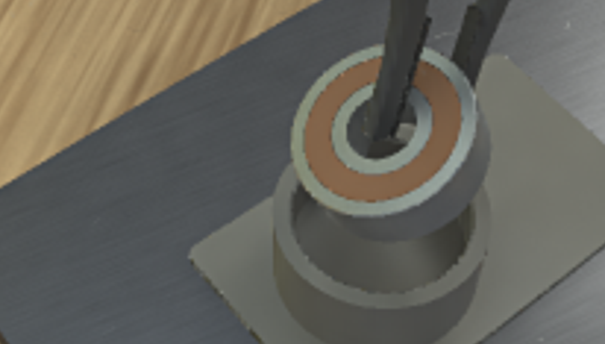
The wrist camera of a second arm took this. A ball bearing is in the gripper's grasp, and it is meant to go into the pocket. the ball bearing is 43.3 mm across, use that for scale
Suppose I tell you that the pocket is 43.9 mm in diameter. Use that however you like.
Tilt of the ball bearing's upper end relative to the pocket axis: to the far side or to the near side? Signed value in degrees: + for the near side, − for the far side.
11
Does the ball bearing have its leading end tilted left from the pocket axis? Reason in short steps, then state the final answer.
Leading end at [400, 155]
10 mm back along its center line: [386, 135]
If it were straight, that would be at [403, 128]
The difference has a component of 15.7 px left
At about 4.48 px/mm, that's 15.7 / 4.48 = 3.5 mm
Its upper end leans asin(3.5 / 10) = 20° that way, so its leading end points right
Answer: no
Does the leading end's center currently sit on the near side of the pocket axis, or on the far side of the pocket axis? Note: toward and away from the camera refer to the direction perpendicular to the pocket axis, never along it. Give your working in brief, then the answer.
Leading end at [400, 155], pocket at [382, 211]
Gap along the axis ≈ 17.1 mm
Pushed straight in, it lands at [394, 197]
Its miss has a component of 15.4 px to the far side
Scale that way ≈ 3.42 px/mm
Offset = 15.4 / 3.42 = 4.5 mm
Answer: far side
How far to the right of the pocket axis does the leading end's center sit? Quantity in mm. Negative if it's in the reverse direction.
2.4
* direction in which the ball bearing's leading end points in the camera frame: [0.42, 0.39, 0.82]
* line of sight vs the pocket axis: 34 deg
